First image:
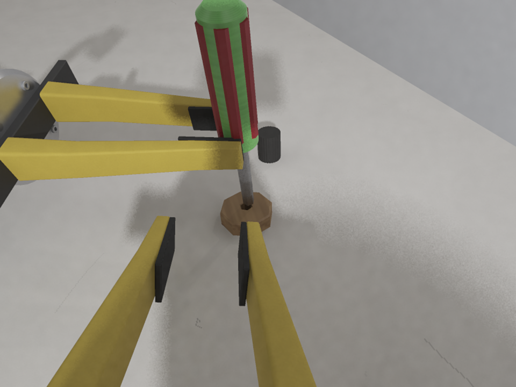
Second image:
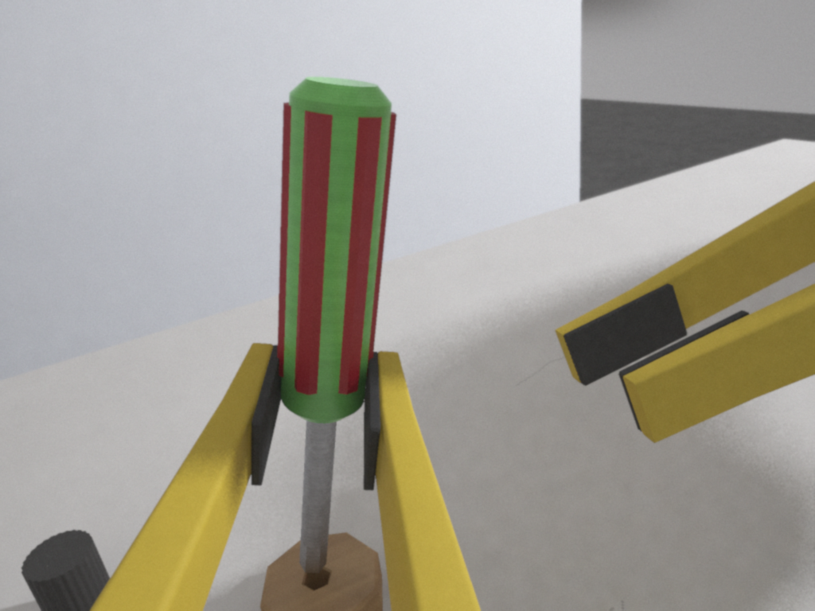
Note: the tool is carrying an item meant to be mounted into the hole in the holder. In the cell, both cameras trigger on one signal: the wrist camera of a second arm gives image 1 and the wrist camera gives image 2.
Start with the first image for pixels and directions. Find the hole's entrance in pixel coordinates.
(246,205)

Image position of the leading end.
(248,201)

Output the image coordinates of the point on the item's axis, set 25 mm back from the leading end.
(245,176)

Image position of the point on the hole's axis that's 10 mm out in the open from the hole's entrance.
(245,194)

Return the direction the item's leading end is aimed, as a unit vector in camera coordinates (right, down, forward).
[0.07, 0.61, 0.79]

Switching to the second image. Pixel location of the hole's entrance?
(316,577)

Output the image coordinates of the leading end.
(312,564)

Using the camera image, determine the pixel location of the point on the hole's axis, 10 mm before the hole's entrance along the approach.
(310,551)

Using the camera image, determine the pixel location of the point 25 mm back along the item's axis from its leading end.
(317,494)

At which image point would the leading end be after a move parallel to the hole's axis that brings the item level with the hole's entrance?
(314,572)

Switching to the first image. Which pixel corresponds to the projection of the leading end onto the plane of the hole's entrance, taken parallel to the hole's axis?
(248,205)

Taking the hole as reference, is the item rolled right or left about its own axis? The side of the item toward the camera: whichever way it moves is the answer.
left

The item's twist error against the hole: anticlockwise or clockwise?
The twist error is clockwise.

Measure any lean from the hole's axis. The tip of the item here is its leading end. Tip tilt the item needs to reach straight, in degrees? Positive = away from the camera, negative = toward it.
-12°

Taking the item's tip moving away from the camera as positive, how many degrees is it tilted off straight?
12°

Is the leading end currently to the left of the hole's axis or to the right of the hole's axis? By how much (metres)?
0.0019 m right

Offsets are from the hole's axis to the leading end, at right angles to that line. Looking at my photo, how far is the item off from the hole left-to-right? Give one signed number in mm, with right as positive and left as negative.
+1.9 mm

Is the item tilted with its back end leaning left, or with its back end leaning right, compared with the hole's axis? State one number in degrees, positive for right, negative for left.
-2
